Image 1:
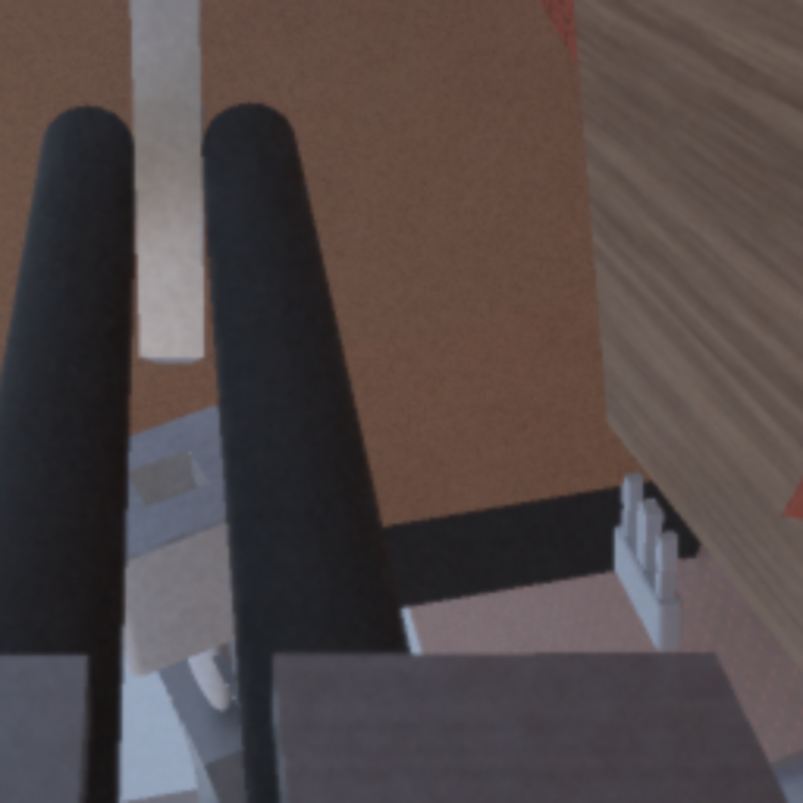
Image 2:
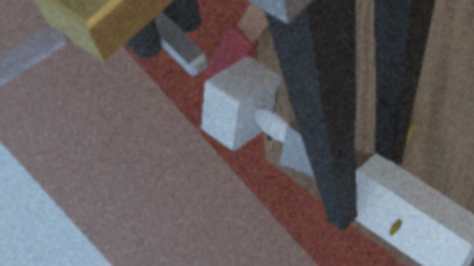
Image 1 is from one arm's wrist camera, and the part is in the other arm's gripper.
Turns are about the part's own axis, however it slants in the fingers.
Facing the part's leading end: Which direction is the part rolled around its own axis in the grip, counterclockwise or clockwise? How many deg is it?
Counterclockwise, 21°
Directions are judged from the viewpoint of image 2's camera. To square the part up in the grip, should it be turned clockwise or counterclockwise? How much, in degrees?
Counterclockwise, 21°
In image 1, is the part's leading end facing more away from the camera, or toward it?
Toward
